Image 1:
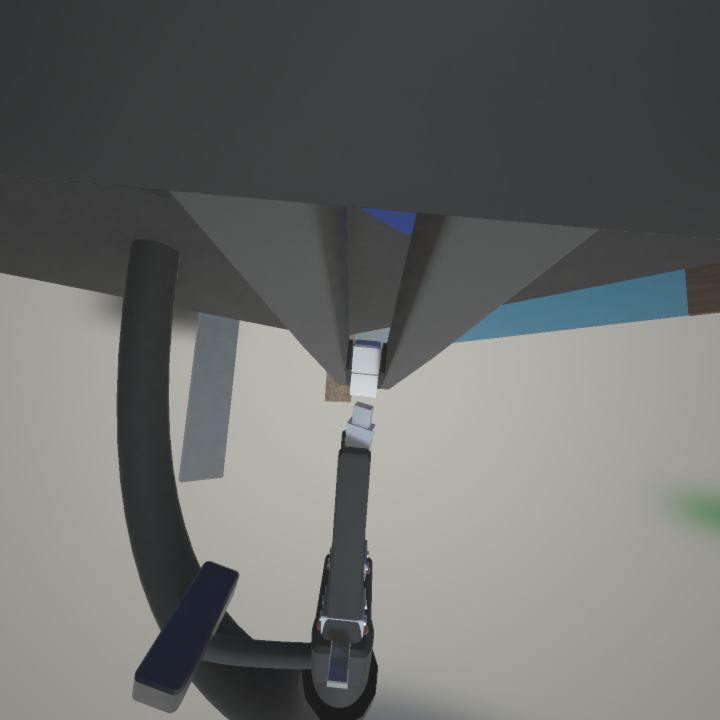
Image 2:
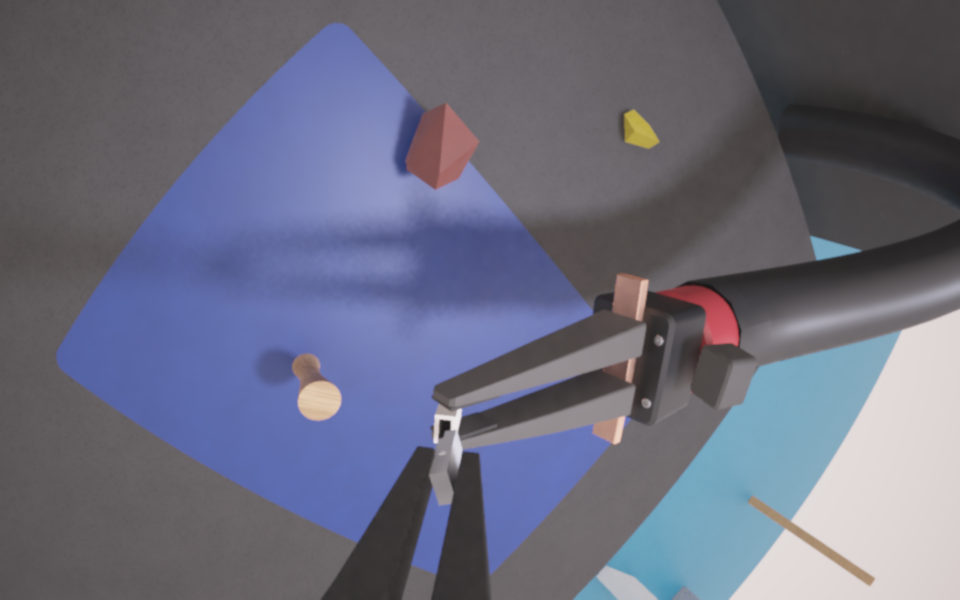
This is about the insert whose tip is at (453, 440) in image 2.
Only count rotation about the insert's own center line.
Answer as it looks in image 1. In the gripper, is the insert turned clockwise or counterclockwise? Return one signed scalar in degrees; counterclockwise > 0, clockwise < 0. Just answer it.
-17.9
